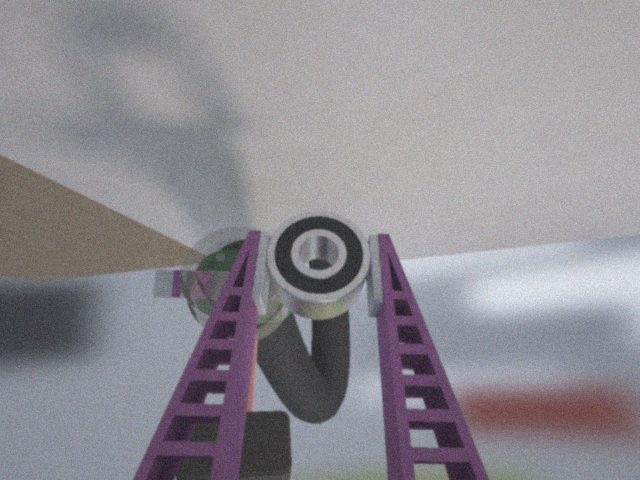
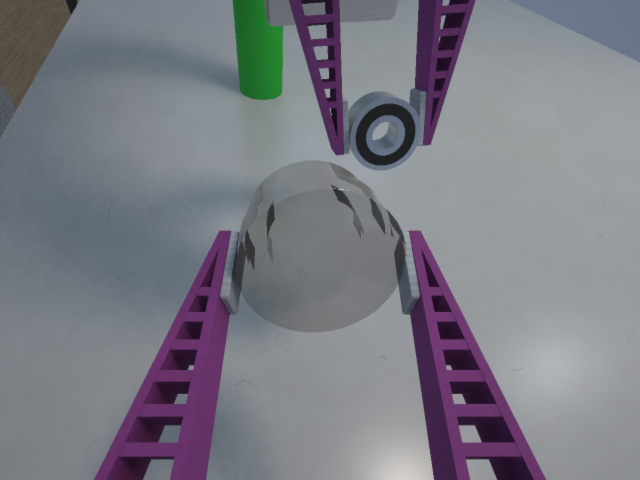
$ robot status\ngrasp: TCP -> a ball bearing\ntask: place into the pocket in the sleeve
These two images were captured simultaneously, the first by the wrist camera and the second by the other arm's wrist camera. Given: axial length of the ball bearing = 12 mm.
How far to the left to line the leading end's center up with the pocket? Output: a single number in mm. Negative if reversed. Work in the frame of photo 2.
28.9

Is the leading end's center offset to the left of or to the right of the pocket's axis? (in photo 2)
right

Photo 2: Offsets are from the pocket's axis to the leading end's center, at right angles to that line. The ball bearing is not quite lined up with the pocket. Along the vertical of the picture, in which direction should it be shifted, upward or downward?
Downward

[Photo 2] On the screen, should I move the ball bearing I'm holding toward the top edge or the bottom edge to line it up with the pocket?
bottom

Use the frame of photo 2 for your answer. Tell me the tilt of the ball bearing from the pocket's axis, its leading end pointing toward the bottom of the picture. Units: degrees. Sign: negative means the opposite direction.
2.2
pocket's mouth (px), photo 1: [232, 268]
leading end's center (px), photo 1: [317, 274]
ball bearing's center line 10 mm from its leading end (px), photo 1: [318, 256]
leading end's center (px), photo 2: [385, 136]
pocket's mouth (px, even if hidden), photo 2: [310, 221]
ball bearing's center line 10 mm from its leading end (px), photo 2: [377, 128]
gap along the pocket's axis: 26.1 mm
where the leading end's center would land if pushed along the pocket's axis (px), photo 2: [415, 158]
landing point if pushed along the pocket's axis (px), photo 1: [316, 311]

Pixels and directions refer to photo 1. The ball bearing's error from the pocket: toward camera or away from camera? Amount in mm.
Toward camera, 23.1 mm.

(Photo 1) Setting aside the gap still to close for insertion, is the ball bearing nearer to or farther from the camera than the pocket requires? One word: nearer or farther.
nearer

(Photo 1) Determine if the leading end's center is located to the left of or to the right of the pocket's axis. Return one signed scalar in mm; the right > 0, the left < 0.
24.5

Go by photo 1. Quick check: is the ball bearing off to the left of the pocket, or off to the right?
It's off to the right.
